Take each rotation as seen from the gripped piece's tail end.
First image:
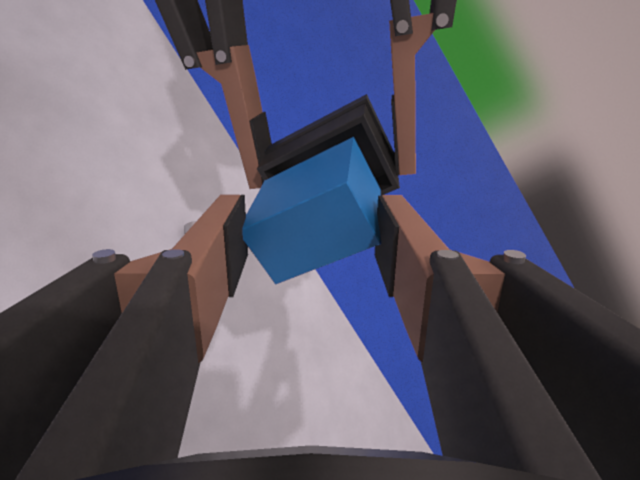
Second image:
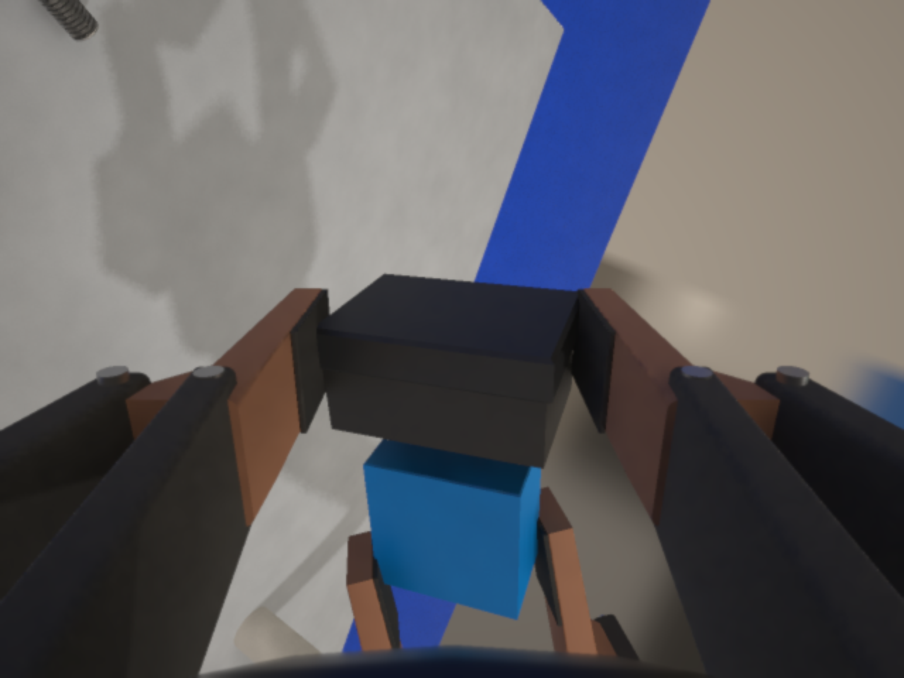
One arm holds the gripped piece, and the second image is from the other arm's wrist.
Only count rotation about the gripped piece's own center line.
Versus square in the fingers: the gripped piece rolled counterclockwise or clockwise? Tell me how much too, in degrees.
Counterclockwise, 29.6°

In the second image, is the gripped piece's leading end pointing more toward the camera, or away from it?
Toward
